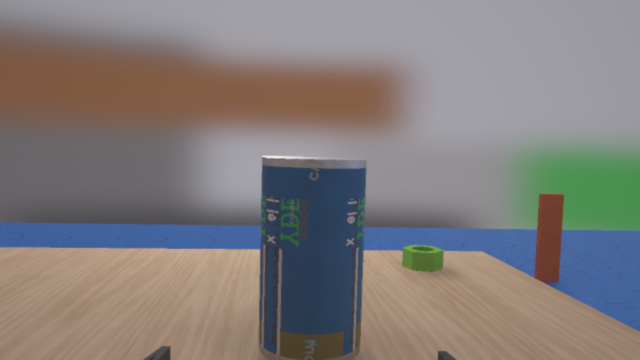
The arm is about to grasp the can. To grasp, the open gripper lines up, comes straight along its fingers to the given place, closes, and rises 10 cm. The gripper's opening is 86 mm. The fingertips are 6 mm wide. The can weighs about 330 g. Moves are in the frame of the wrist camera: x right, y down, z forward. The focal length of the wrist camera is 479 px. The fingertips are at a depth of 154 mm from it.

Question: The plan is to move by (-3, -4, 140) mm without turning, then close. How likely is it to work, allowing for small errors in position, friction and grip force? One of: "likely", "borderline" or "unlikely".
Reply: borderline
